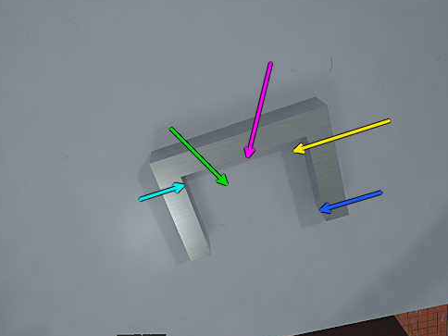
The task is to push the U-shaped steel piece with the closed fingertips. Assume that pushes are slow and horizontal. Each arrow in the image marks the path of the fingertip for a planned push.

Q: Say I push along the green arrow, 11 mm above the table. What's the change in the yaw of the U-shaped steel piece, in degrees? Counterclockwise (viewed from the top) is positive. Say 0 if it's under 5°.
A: 23
